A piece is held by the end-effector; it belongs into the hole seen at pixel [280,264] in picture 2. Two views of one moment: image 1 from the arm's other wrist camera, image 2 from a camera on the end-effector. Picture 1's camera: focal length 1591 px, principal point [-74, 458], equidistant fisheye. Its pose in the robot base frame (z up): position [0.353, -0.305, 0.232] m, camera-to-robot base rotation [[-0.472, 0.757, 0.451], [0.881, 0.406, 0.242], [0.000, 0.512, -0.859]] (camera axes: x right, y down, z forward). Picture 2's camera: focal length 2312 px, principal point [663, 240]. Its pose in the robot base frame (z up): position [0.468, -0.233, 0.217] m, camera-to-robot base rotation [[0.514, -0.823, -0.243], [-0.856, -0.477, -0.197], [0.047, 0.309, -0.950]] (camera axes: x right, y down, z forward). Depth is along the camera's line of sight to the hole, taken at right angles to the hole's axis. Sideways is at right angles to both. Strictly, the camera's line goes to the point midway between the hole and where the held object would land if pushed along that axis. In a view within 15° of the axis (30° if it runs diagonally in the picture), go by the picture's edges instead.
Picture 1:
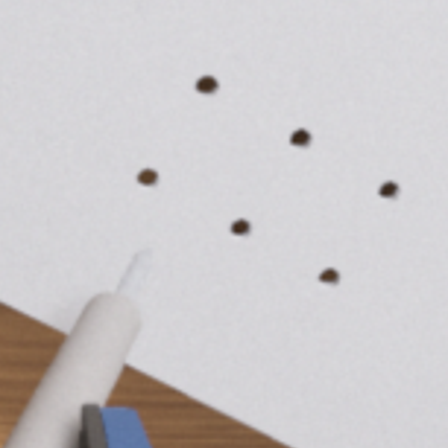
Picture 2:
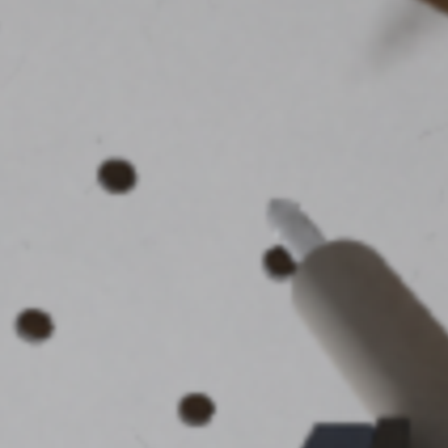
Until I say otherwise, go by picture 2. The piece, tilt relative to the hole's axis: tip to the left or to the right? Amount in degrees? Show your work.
Tip at [272, 200]
30 mm back along its center line: [369, 323]
If it were straight, that would be at [220, 333]
The difference has a component of 137.0 px to the right
At about 15.14 px/mm, that's 137.0 / 15.14 = 9.0 mm
Its rear end leans asin(9.0 / 30) = 17° that way, so its tip points to the left
So: Left, 17°
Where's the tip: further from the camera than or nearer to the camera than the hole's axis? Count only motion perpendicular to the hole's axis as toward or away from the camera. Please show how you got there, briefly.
Picture 2: tip at [272, 200], hole at [280, 264]
Picture 1: tip at [150, 248], hole at [147, 179]
Let g be the gap along the axis, d the offset away from picture 2's camera, and s the offset to the right in picture 2
s ≈ -2.4 mm
In picture 2 it looks -4.5 mm out along the axis: 0.34 g + 0.94 d + 0.02 s = -4.5
In picture 1 it looks 8.6 mm out along the axis: 0.37 g - 0.7 d - 0.6 s = 8.6
Solving: g = 6.2 mm, d = -7.0 mm
So: Nearer
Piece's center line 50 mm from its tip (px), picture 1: [51, 431]
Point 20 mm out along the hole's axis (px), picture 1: [168, 237]
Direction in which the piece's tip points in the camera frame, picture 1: [0.32, -0.50, 0.81]
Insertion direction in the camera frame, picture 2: [-0.05, -0.31, 0.95]
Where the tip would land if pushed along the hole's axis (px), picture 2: [280, 178]
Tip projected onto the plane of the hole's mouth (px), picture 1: [144, 229]
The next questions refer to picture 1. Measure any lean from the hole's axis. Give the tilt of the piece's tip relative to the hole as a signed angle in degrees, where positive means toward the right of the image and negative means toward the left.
+18°
